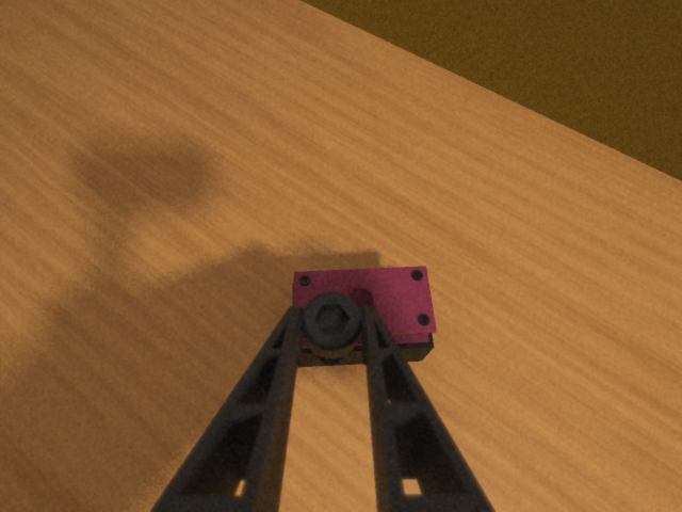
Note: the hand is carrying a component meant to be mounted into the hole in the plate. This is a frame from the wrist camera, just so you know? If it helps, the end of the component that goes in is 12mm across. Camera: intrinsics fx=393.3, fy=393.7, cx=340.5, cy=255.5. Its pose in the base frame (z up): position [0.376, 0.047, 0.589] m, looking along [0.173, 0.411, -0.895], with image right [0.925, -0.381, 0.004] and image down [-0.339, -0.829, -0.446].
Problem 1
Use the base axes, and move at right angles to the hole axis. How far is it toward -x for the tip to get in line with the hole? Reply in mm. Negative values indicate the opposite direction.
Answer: -24.7
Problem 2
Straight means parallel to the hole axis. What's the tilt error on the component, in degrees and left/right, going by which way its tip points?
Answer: 1.6° left
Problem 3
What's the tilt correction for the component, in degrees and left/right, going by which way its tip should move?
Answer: 1.6° right
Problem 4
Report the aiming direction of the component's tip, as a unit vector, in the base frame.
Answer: [-0.04, -0.01, -1.00]
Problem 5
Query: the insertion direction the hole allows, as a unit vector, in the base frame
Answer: [0.00, 0.00, -1.00]
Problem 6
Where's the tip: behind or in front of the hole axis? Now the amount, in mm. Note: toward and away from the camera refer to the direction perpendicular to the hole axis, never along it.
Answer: 32.7 mm in front
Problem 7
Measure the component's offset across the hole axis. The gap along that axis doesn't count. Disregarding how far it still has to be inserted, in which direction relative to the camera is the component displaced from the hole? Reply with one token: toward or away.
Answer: toward
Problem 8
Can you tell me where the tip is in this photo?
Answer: [330, 349]
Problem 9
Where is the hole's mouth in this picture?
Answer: [360, 298]
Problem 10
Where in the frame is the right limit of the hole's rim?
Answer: [373, 299]
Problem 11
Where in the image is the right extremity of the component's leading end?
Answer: [345, 350]
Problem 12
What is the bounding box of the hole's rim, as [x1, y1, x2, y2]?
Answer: [347, 286, 373, 311]
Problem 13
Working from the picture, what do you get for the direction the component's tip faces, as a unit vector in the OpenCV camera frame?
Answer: [-0.03, 0.46, 0.89]
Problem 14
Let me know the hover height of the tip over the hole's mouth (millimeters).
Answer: 30.2
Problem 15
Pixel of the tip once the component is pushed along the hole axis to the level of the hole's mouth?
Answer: [332, 365]
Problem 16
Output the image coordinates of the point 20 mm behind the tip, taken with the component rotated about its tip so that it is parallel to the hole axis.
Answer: [329, 335]
